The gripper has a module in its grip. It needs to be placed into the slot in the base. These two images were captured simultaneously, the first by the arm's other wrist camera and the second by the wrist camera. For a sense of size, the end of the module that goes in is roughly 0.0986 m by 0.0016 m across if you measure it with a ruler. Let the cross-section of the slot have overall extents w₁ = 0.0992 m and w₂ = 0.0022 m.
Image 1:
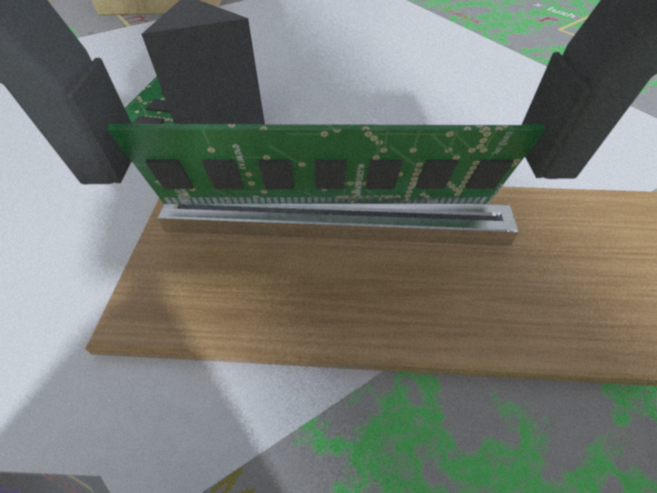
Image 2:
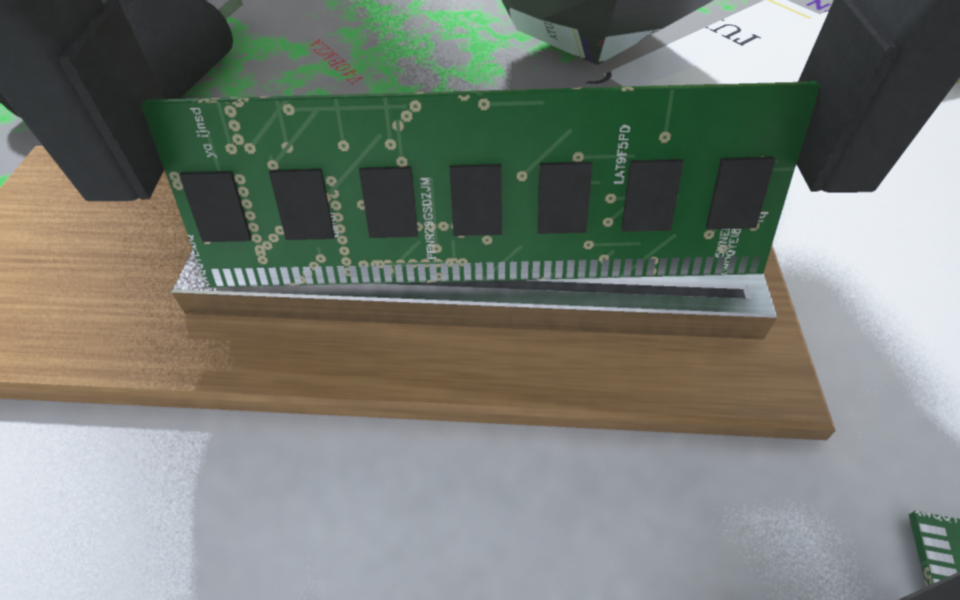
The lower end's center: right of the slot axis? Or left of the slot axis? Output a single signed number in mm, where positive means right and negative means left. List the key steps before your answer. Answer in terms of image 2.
Lower end at (483, 279), slot at (469, 280)
Gap along the axis ≈ 2.1 mm
Pushed straight in, it lands at (483, 286)
Its miss has a component of 13.6 px right
Scale that way ≈ 5.5 px/mm
Offset = 13.6 / 5.5 = 2.5 mm
Answer: +2.5

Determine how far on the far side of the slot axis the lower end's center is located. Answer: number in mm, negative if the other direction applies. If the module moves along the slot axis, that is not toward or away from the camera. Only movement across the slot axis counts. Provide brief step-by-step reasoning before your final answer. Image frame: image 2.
Image 2: lower end at (483, 279), slot at (469, 280)
Image 1: lower end at (327, 202), slot at (335, 210)
Let g be the gap along the axis, d the offset away from image 2's camera, and s the offset to the right in image 2
s ≈ 2.5 mm
In image 2 it looks 0.1 mm out along the axis: 0.65 g + 0.76 d - 0.01 s = 0.1
In image 1 it looks 2.6 mm out along the axis: 0.7 g - 0.71 d - 0.03 s = 2.6
Solving: g = 2.1 mm, d = -1.7 mm
Answer: -1.7

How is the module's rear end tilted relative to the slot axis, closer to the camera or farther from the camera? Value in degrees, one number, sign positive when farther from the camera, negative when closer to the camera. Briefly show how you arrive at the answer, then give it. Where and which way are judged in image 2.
If it were straight, the module would be seen about 41° from end-on
It's seen about 56° from end-on
Its rear end leans 56 - 41 = 15° farther from the camera, so its lower end points closer to the camera
Answer: +15

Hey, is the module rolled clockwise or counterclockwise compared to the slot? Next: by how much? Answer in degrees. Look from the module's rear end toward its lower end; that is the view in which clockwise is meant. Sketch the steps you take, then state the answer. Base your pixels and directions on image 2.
Across its lower end, its midline runs from (222, 285) to (746, 272)
Matched to the slot, that would run from (229, 275) to (752, 282)
So it's rolled about 4° counterclockwise
Answer: 4° counterclockwise

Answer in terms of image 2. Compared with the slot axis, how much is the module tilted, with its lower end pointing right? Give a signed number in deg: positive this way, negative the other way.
+1

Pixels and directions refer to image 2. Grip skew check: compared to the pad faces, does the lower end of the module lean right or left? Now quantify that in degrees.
1° right
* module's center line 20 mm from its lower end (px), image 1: (327, 161)
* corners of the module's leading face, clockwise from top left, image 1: (173, 200), (479, 199), (480, 204), (172, 204)
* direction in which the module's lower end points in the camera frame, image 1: [-0.01, 0.41, 0.91]
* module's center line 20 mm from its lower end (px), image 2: (480, 174)
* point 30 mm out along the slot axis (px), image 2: (465, 143)
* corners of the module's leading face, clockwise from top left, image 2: (224, 282), (745, 270), (748, 275), (221, 287)
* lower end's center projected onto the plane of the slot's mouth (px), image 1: (327, 207)
